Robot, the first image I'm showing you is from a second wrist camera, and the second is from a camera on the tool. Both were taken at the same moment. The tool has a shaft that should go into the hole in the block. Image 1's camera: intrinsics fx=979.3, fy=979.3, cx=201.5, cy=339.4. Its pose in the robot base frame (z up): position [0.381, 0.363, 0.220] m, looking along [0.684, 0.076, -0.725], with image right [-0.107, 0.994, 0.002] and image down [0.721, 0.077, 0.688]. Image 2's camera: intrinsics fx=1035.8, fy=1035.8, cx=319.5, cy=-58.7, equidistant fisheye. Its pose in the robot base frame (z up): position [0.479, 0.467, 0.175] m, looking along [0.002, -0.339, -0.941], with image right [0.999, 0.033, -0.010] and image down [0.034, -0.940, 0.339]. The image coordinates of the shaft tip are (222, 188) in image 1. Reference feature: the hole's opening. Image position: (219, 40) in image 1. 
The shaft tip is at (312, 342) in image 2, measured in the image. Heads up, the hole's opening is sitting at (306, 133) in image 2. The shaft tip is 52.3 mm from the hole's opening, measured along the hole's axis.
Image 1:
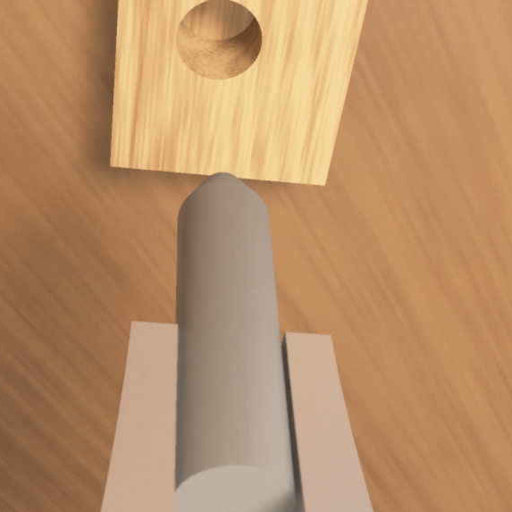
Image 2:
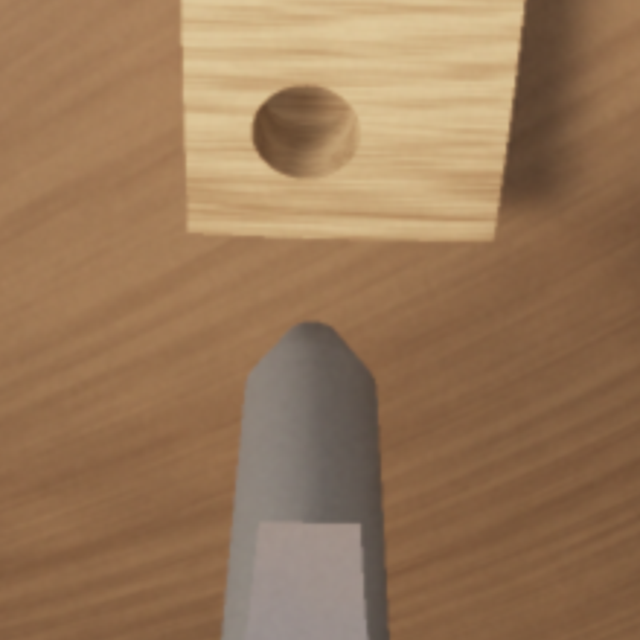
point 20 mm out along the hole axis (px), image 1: (220, 87)
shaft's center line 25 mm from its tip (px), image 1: (225, 279)
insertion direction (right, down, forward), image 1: [0.00, -0.69, 0.73]
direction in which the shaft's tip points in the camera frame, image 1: [-0.01, -0.69, 0.72]
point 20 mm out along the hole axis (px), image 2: (303, 199)
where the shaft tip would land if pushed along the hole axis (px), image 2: (317, 133)
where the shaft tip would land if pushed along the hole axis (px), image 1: (218, 48)
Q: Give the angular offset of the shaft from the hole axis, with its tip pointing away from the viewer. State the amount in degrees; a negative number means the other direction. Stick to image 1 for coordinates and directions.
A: 0
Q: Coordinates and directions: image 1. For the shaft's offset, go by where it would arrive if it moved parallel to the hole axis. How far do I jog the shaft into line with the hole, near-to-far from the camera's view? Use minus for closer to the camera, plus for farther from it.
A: -1.9 mm
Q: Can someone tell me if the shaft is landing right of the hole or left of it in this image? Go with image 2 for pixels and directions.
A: It's landing right of it.
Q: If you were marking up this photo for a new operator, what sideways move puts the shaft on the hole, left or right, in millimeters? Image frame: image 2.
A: Left, 1.9 mm
